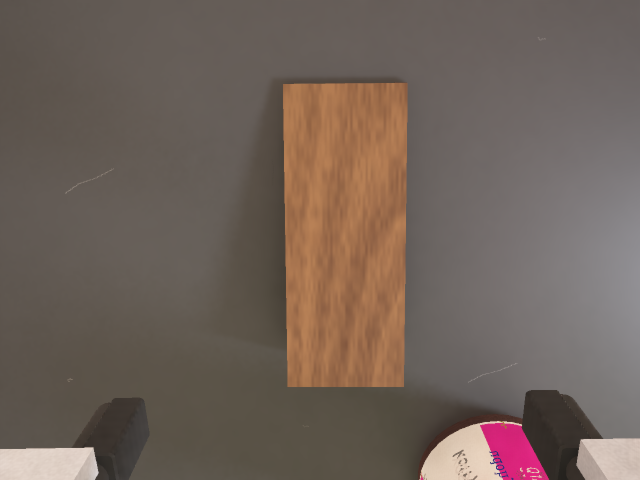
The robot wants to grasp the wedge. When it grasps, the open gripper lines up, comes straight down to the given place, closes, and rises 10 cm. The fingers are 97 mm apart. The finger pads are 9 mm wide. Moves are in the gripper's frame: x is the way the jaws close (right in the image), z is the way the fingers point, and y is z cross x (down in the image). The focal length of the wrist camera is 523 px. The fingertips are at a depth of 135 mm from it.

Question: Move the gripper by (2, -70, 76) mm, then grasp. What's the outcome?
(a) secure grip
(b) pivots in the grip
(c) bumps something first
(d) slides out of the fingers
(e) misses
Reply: e
